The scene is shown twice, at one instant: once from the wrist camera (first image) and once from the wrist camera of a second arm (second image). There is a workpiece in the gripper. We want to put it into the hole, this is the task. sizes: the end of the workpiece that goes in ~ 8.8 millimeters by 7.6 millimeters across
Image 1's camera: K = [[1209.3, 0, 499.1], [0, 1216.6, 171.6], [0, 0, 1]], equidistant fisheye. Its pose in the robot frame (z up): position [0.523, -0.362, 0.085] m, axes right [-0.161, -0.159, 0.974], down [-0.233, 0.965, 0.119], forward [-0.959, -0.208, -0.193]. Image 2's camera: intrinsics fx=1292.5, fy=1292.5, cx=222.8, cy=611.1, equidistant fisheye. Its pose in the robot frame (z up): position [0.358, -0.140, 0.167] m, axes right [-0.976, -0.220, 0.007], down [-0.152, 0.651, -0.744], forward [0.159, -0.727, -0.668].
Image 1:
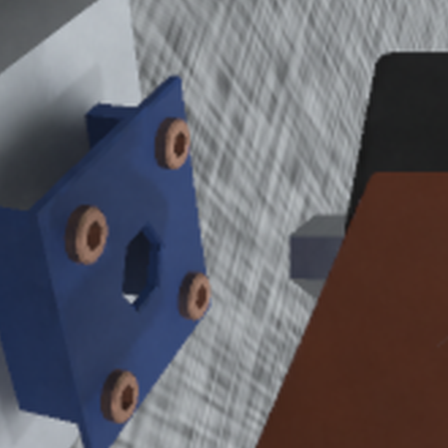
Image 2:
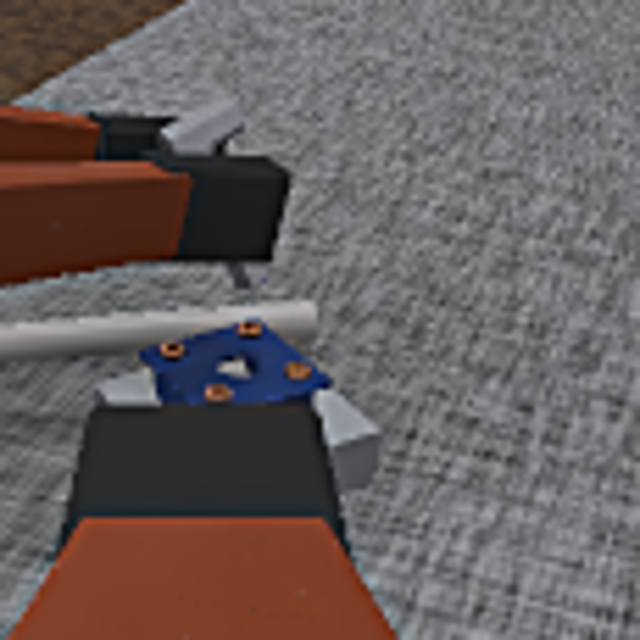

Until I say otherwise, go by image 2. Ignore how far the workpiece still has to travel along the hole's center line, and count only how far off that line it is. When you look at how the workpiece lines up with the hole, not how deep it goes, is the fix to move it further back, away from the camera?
No

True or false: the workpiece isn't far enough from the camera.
False

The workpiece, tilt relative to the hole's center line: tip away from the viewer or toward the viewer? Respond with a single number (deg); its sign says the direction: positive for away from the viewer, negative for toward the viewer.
-8

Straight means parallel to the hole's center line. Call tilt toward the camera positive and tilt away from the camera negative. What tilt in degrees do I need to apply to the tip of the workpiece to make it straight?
-8°

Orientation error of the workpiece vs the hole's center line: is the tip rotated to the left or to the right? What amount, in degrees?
Right, 25 degrees

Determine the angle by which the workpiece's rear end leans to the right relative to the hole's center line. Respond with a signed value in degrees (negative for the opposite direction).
-25
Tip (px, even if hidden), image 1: [311, 256]
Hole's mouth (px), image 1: [143, 267]
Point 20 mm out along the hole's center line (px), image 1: [314, 296]
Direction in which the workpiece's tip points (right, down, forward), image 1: [-0.81, 0.03, 0.59]
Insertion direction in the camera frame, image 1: [-0.97, -0.12, 0.19]
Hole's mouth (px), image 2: [239, 364]
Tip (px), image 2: [254, 281]
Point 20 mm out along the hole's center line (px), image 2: [240, 281]
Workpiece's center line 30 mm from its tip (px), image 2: [193, 154]
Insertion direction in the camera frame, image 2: [-0.01, 0.74, 0.67]
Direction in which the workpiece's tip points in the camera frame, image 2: [0.41, 0.76, 0.51]
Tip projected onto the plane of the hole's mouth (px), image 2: [252, 356]
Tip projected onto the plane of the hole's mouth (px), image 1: [159, 233]

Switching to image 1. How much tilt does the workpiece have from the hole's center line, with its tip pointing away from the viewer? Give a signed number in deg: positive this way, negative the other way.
26
